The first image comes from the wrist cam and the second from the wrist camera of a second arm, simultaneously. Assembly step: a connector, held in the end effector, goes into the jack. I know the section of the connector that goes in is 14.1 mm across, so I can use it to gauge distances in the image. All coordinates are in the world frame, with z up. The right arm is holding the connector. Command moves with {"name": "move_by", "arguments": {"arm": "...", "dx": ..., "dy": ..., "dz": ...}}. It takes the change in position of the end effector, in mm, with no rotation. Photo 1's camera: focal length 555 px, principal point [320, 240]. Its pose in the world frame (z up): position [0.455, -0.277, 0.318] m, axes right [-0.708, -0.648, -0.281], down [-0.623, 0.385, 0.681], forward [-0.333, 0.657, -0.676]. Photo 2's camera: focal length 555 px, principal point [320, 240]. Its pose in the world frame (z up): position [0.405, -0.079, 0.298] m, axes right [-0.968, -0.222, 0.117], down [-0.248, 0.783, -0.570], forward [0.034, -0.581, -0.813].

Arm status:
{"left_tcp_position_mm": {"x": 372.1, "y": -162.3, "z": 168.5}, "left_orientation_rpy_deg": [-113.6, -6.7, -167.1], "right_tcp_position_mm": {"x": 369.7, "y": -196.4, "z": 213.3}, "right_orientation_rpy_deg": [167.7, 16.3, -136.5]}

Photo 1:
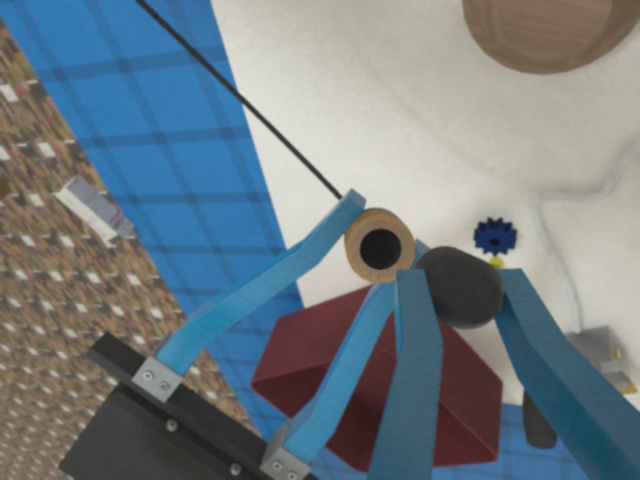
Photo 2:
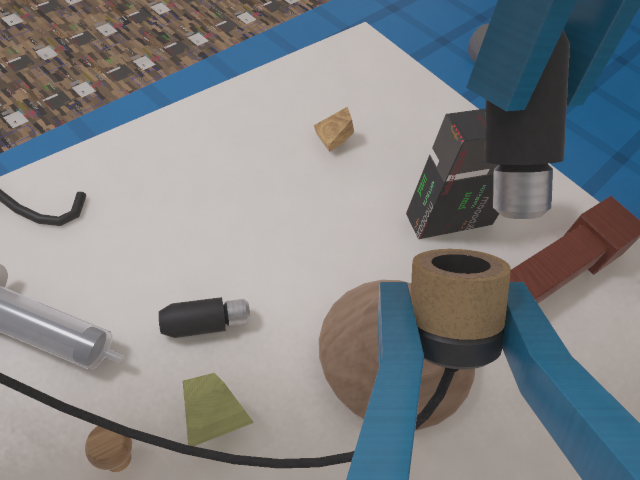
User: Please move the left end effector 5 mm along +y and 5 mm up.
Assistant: {"name": "move_by", "arguments": {"arm": "left", "dx": 0.0, "dy": 5.0, "dz": 5.0}}
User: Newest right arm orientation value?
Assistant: [167.7, 16.3, -136.5]
